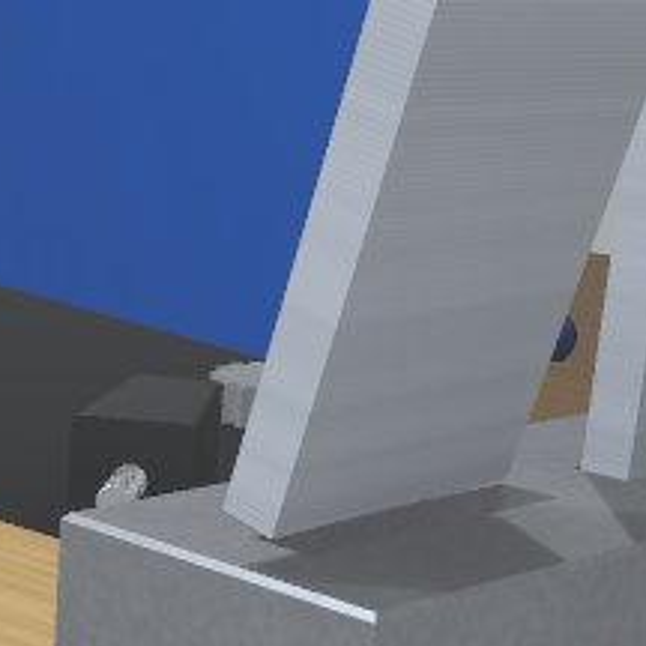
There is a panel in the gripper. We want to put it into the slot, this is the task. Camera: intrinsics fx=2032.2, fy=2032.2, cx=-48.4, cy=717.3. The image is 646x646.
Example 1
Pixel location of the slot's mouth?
[412, 517]

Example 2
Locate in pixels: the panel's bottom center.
[371, 495]

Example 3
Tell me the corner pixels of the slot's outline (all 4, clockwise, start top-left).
[252, 537], [501, 483], [558, 497], [309, 555]

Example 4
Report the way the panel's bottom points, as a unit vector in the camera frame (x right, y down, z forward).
[-0.19, 0.84, 0.51]

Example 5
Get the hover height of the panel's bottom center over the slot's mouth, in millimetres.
3

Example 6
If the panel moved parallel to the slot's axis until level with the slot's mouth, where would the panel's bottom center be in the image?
[366, 537]

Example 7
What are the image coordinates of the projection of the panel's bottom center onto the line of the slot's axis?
[416, 476]

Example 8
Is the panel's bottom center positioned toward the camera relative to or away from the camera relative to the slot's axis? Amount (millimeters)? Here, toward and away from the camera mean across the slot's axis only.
6 mm toward

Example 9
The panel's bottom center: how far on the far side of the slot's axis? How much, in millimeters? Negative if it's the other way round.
-6

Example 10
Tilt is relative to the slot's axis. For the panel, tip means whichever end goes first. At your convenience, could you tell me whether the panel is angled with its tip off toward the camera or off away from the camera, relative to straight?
Away

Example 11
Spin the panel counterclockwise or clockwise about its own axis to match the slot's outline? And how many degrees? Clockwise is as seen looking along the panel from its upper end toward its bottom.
4° clockwise

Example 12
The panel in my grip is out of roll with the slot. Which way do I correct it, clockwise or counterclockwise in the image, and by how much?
Clockwise, by 4°.

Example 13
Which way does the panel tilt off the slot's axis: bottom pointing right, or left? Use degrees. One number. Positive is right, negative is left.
-12

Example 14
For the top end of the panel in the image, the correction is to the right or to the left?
left
